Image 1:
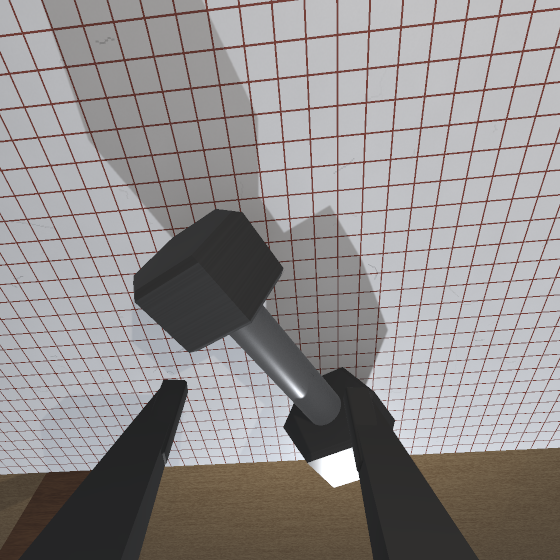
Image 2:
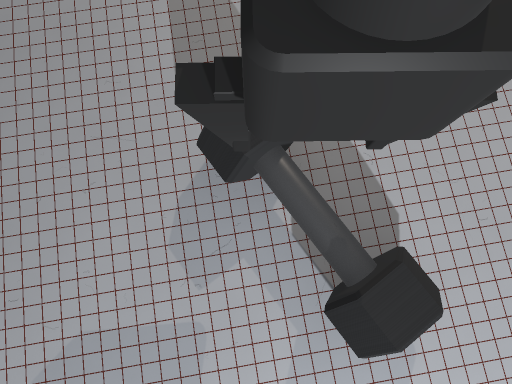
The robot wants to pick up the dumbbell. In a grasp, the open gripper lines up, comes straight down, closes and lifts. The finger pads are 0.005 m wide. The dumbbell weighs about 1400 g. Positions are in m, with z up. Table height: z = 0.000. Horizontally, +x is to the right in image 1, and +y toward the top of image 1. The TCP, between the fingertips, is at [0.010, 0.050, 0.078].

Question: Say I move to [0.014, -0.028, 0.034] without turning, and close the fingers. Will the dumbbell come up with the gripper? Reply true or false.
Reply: false

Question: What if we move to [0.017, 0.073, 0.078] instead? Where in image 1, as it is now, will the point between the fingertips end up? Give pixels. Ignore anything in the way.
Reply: [285, 347]

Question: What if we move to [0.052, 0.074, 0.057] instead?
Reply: [366, 313]

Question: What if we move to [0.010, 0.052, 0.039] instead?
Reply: [269, 326]

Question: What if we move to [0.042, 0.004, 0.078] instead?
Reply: [336, 454]
